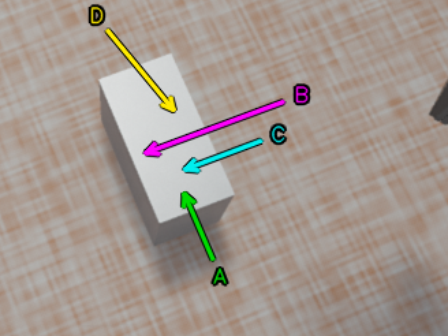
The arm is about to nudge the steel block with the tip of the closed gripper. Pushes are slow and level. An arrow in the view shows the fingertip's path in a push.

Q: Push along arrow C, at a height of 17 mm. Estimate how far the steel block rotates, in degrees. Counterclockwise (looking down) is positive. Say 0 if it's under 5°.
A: -25

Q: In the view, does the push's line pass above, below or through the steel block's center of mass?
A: Below it

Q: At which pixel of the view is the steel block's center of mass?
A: [162, 154]

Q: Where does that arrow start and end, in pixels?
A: From [260, 141] to [185, 169]
